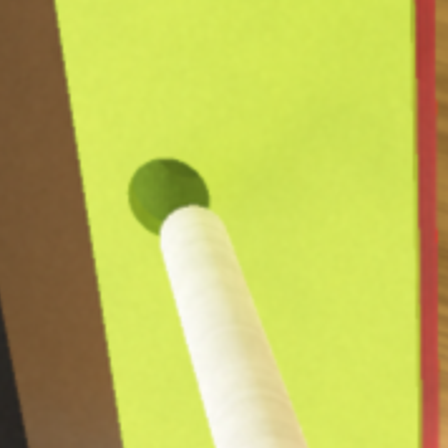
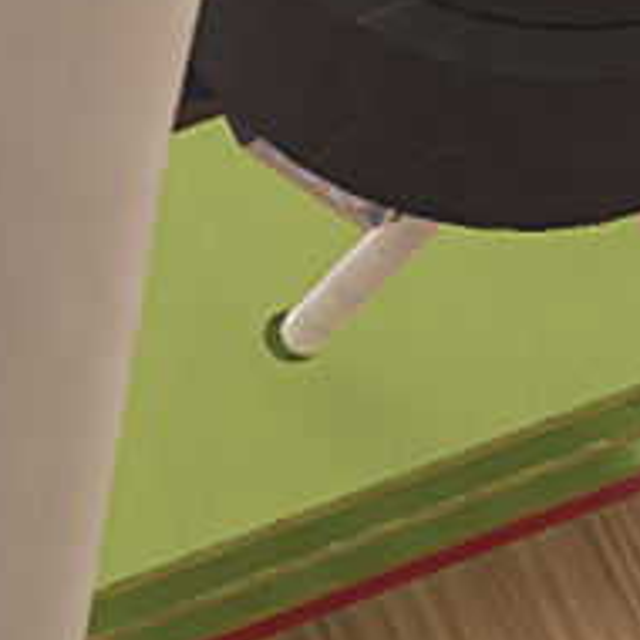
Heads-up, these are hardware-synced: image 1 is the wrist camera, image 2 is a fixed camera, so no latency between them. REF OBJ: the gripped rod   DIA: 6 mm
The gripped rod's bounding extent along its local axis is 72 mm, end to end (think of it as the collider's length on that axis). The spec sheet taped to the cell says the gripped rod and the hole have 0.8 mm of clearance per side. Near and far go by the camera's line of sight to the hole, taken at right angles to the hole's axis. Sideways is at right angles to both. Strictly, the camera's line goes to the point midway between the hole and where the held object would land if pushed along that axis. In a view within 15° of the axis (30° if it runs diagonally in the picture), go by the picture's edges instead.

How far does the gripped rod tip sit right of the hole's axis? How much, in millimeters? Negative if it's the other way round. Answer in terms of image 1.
3.2
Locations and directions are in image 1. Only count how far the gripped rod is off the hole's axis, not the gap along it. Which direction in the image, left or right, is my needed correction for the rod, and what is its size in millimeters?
Left, 3.2 mm
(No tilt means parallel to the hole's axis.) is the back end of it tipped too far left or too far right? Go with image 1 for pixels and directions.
right
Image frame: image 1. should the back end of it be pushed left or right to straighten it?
left
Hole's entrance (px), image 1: (169, 198)
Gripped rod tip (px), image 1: (194, 239)
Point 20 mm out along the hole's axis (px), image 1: (141, 278)
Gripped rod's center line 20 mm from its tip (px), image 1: (221, 324)
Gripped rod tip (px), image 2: (304, 332)
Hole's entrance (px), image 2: (291, 336)
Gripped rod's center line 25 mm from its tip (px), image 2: (349, 286)
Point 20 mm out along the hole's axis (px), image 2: (313, 272)
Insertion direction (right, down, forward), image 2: [-0.14, 0.55, 0.83]
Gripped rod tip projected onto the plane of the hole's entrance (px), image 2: (295, 358)
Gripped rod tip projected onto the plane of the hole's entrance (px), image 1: (203, 208)
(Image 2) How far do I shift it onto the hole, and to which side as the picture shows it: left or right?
1.4 mm to the left
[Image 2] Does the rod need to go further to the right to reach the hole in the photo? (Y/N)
N
